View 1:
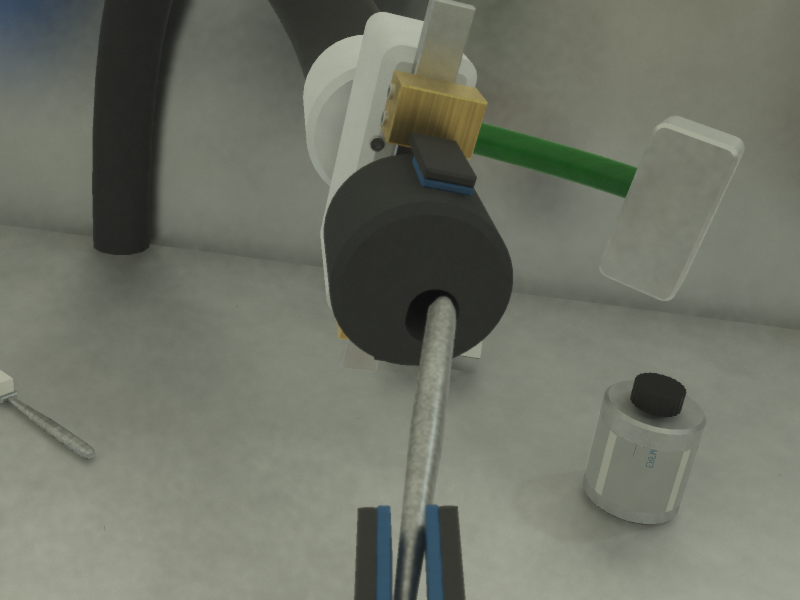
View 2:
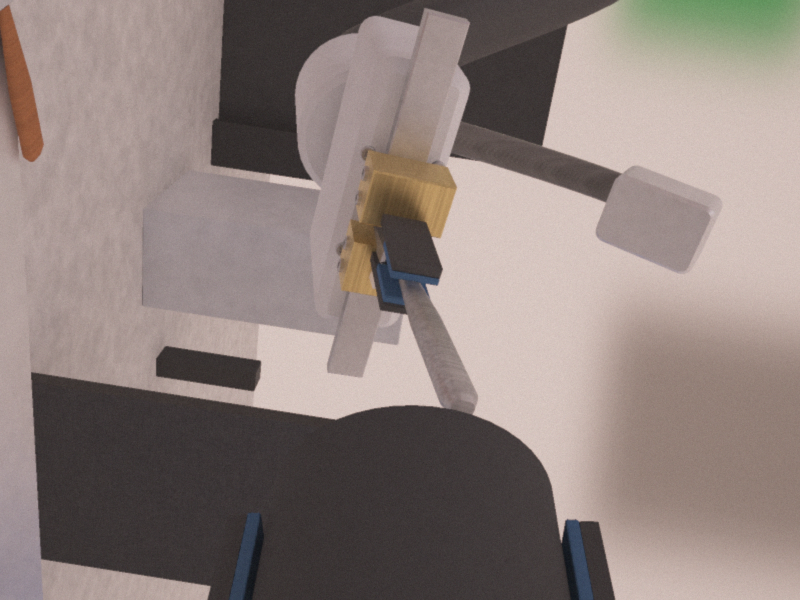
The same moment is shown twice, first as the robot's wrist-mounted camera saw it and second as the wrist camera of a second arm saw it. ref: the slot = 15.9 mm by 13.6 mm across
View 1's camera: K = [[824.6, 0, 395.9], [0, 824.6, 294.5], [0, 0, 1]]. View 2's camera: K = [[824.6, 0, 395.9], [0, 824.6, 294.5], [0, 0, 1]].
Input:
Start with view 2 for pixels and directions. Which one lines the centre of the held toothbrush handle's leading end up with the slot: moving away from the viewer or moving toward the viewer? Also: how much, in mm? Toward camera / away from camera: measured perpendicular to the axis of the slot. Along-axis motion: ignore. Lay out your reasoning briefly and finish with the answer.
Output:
View 2: leading end at (462, 408), slot at (375, 480)
View 1: leading end at (443, 305), slot at (432, 316)
Let g be the gap along the axis, d the offset away from view 2's camera, and s the offset to the right in view 2
s ≈ 16.1 mm
In view 2 it looks 15.0 mm out along the axis: 0.74 g - 0.67 d + 0.05 s = 15.0
In view 1 it looks 3.2 mm across the axis (right is positive): -0.86 d + 0.51 s = 3.2
Solving: g = 24.5 mm, d = 5.8 mm
Answer: toward, 5.8 mm

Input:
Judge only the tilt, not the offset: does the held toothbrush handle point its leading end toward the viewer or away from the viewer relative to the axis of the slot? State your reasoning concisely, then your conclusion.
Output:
Leading end at (462, 408)
50 mm back along its center line: (419, 307)
If it were straight, that would be at (455, 269)
The difference has a component of 33.2 px away from the viewer
At about 3.27 px/mm, that's 33.2 / 3.27 = 10.2 mm
Its rear end leans asin(10.2 / 50) = 12° that way, so its leading end points toward the viewer
Answer: toward

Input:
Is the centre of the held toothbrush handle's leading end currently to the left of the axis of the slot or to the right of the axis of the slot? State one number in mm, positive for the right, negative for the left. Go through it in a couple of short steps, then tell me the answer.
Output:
Leading end at (462, 408), slot at (375, 480)
Gap along the axis ≈ 24.4 mm
Pushed straight in, it lands at (468, 504)
Its miss has a component of 92.9 px to the right
Scale that way ≈ 5.78 px/mm
Offset = 92.9 / 5.78 = 16.1 mm
Answer: 16.1

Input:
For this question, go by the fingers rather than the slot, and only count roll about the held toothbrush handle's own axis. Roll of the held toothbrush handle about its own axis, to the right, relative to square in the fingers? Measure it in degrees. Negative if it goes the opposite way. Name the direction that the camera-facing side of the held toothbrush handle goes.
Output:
5

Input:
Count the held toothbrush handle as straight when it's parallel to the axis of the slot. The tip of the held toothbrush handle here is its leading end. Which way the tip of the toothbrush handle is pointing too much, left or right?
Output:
It points too much to the right.

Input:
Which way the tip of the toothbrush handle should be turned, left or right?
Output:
It should be turned to the left.

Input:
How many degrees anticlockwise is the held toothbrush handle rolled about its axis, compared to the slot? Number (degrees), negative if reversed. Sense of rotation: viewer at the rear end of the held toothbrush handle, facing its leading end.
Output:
20
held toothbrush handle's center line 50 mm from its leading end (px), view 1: (421, 473)
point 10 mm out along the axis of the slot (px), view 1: (438, 336)
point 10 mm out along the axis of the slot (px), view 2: (378, 438)
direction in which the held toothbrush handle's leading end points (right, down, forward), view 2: [0.15, 0.39, -0.91]
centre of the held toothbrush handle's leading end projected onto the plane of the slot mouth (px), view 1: (427, 257)

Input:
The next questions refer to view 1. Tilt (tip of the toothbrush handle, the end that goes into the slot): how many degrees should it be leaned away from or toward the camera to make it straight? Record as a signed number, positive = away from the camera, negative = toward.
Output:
3°

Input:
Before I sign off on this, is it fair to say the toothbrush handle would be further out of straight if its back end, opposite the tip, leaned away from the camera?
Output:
Yes
